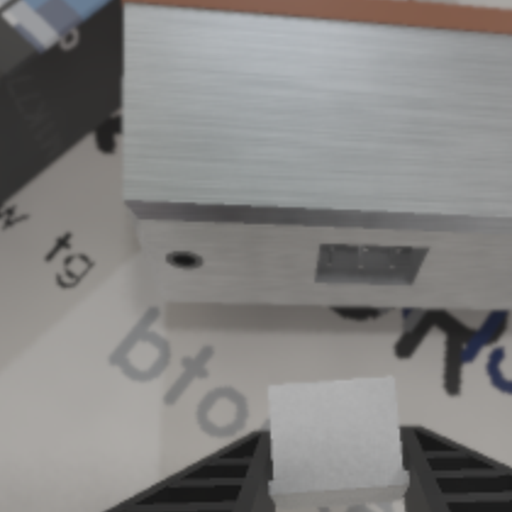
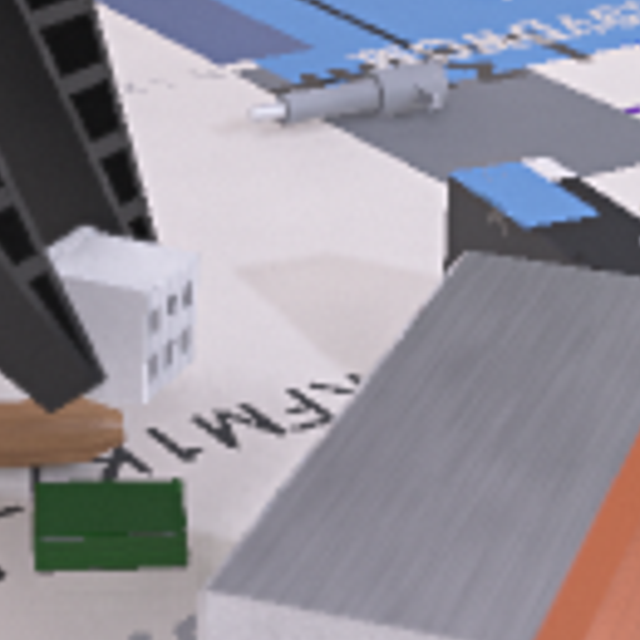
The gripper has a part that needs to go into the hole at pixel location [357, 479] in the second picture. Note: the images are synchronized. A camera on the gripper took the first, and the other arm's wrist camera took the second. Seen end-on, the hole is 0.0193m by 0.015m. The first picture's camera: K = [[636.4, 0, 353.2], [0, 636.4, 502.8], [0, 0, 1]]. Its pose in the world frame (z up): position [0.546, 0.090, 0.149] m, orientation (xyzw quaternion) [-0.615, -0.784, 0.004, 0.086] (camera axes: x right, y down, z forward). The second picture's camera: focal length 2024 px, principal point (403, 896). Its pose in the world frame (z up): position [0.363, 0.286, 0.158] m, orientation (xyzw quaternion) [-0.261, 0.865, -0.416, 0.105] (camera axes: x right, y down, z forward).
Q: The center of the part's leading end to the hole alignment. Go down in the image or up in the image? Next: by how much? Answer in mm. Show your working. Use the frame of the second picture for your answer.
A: Leading end at (172, 329), hole at (357, 479)
Gap along the axis ≈ 28.0 mm
Pushed straight in, it lands at (381, 364)
Its miss has a component of 117.3 px up in the image
Scale that way ≈ 8.22 px/mm
Offset = 117.3 / 8.22 = 14.3 mm
Answer: 14.3 mm down
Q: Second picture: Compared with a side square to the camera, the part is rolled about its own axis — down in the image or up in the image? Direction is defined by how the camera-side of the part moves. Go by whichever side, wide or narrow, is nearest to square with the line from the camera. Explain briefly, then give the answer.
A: Across its leading end, its midline runs from (169, 384) to (176, 272)
Square to the camera, that would run from (163, 386) to (182, 270)
So it's rolled about 20° down in the image
Answer: Down
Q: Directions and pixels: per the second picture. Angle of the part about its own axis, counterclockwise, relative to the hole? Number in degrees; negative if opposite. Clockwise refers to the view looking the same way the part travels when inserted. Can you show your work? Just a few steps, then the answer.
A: Across its leading end, its midline runs from (169, 384) to (176, 272)
Matched to the hole, that would run from (172, 381) to (173, 274)
So it's rolled about 7° counterclockwise
Answer: 7
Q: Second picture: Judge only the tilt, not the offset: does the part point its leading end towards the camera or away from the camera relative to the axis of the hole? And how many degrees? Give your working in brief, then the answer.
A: Leading end at (172, 329)
10 mm back along its center line: (99, 314)
If it were straight, that would be at (100, 317)
The difference has a component of 2.0 px towards the camera
At about 3.15 px/mm, that's 2.0 / 3.15 = 0.6 mm
Its rear end leans asin(0.6 / 10) = 3° that way, so its leading end points away from the camera
Answer: 3 deg away
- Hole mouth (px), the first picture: (369, 266)
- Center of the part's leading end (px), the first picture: (332, 396)
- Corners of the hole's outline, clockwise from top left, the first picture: (320, 243), (430, 247), (411, 285), (314, 283)
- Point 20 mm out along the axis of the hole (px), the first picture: (373, 371)
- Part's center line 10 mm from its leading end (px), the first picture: (336, 457)
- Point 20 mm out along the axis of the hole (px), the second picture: (207, 451)
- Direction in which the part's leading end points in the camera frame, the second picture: [0.96, 0.23, -0.14]
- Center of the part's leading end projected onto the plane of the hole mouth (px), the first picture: (327, 231)
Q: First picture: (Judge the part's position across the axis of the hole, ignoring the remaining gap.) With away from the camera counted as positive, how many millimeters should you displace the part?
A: 12.7 mm
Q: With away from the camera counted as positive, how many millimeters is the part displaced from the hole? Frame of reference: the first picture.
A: -12.7 mm
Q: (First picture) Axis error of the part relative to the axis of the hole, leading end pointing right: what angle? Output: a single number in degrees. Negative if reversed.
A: -3
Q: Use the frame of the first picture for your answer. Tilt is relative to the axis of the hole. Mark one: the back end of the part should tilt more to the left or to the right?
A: left
